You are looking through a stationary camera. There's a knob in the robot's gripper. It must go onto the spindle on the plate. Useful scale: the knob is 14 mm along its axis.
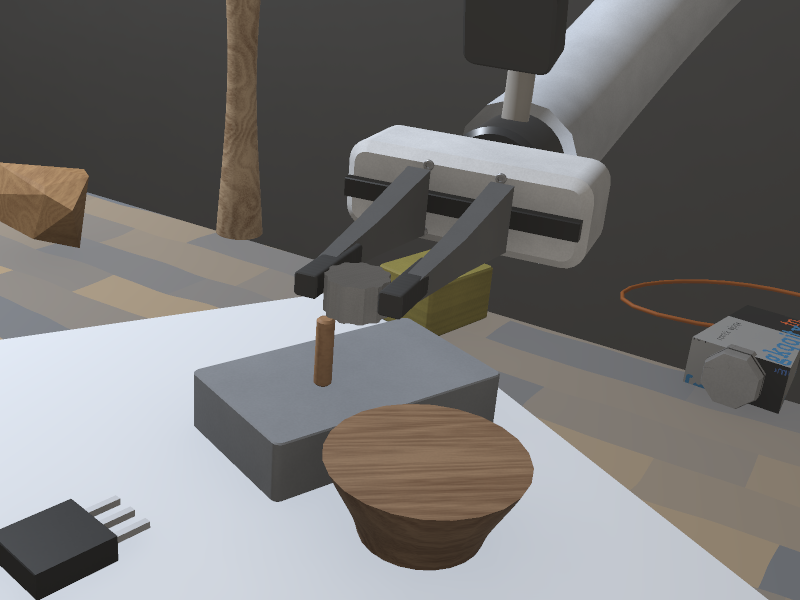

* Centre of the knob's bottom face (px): (355, 310)
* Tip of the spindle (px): (326, 318)
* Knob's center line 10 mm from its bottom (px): (357, 285)
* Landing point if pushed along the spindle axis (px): (355, 314)
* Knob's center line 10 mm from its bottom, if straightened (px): (357, 284)
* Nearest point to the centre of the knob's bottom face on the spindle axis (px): (326, 314)
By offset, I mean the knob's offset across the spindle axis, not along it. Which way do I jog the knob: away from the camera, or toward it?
toward
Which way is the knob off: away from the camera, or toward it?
away
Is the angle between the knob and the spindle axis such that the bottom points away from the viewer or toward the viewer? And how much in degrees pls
1 degree away
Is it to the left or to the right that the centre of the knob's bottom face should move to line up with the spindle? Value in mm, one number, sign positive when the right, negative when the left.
-10.4
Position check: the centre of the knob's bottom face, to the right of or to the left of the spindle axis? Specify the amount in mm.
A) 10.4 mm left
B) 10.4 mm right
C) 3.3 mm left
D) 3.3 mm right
B
